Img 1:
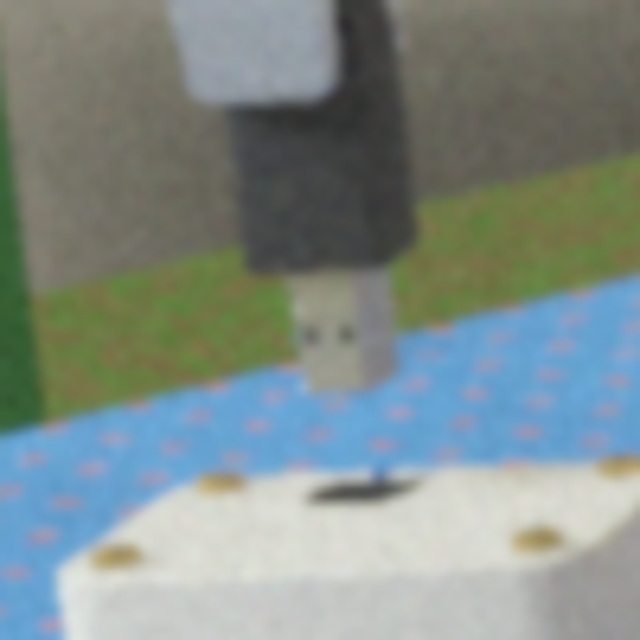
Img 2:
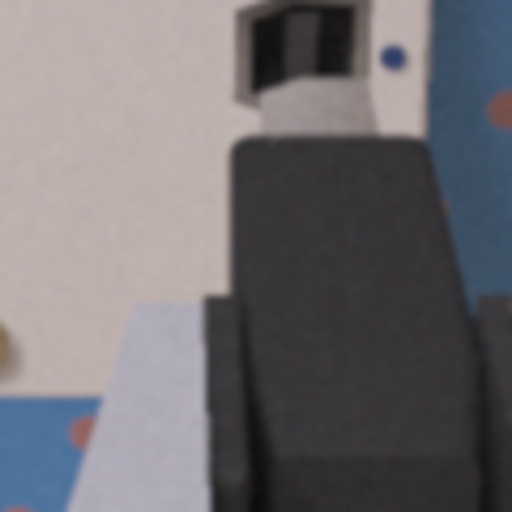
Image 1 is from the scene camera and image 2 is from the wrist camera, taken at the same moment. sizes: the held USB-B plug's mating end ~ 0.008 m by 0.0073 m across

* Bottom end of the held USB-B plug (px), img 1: (347, 386)
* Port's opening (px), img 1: (360, 492)
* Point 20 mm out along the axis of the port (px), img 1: (336, 285)
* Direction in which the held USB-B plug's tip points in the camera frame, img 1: [0.07, 0.97, 0.22]
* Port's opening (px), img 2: (302, 56)
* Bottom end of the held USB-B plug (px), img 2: (312, 128)
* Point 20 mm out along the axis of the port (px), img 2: (323, 208)
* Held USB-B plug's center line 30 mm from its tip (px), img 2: (354, 423)
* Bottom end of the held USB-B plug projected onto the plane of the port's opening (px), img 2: (302, 56)
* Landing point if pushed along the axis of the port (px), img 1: (360, 492)
